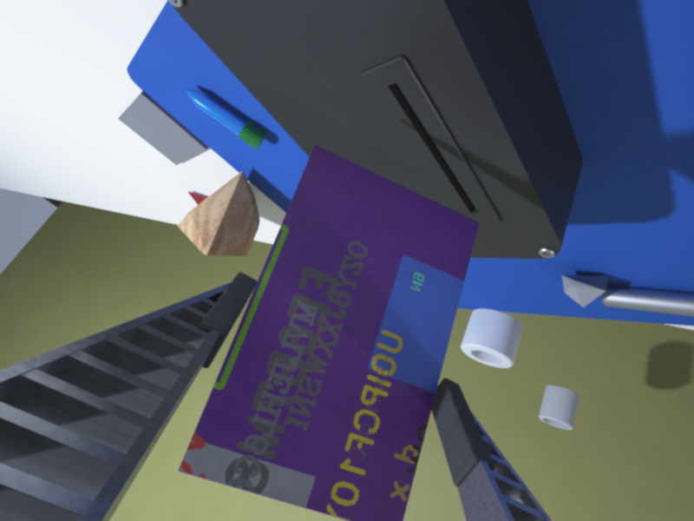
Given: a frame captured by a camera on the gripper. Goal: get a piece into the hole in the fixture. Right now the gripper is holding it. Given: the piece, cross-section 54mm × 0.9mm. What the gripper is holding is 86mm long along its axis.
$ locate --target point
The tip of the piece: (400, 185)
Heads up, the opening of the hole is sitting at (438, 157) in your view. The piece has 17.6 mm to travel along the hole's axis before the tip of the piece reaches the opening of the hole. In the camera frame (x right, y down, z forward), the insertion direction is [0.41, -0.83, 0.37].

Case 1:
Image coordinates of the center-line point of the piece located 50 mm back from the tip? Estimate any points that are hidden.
(344, 352)
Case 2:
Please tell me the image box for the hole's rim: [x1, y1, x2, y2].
[387, 82, 478, 213]
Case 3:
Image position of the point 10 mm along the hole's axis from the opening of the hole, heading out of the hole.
(427, 181)
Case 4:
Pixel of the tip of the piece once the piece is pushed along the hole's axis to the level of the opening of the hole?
(420, 141)
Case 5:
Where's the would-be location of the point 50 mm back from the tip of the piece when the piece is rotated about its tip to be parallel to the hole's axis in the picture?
(326, 341)
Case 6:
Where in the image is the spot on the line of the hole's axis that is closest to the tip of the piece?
(419, 200)
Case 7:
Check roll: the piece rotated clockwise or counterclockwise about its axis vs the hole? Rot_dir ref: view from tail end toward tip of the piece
counterclockwise
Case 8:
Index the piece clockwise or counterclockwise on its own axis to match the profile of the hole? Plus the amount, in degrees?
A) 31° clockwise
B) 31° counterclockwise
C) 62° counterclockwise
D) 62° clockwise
A
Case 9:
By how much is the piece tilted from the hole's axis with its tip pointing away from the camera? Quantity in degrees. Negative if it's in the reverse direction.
-5
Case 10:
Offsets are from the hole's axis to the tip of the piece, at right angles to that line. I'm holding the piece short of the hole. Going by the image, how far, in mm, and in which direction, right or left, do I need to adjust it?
7.0 mm, right
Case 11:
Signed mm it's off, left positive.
7.0 mm
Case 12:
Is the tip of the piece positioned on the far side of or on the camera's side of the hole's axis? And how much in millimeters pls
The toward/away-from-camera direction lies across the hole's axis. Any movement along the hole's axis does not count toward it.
camera's side, 3.2 mm
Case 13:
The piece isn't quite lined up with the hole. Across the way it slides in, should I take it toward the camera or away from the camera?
away
